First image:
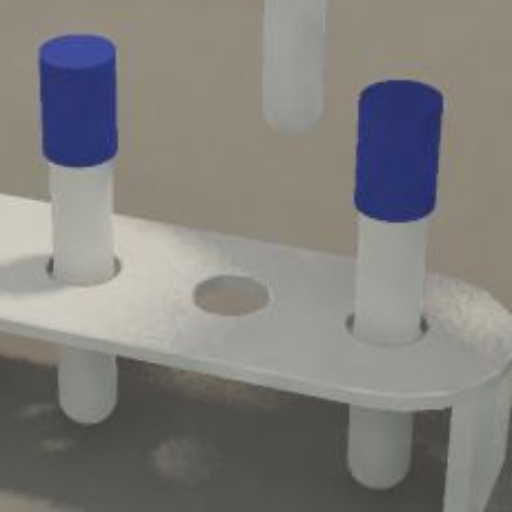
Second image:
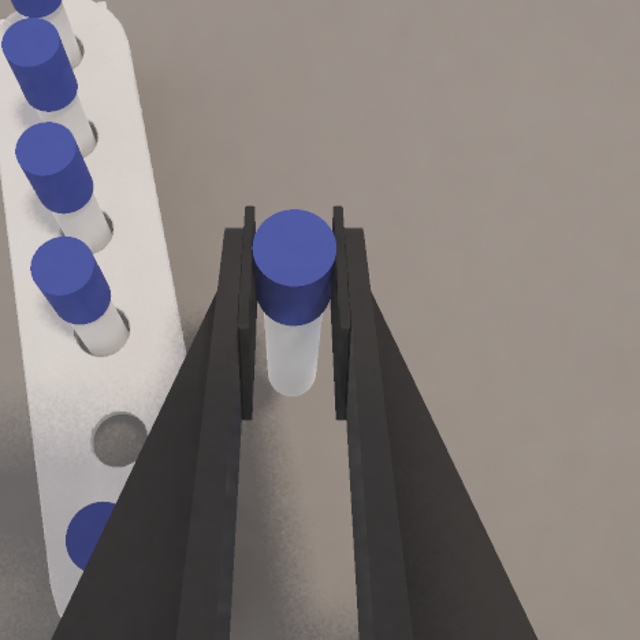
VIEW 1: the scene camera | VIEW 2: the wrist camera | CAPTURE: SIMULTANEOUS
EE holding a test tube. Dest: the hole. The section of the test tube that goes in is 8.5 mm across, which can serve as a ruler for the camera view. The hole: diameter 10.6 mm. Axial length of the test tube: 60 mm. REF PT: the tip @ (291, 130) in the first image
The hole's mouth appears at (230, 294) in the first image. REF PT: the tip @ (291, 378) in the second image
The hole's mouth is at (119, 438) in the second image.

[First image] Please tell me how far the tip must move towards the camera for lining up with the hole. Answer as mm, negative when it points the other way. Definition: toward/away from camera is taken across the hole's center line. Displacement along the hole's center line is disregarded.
32.7
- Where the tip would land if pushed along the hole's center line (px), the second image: (291, 389)
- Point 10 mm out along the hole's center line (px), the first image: (231, 231)
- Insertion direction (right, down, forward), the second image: [0.00, 0.35, 0.94]
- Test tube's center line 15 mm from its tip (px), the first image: (294, 38)
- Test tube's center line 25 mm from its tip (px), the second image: (292, 336)
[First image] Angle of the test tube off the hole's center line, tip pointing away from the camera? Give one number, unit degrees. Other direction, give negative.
0
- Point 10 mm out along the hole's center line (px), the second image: (109, 427)
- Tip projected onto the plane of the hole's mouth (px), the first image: (289, 176)
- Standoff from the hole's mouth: 7.7 mm
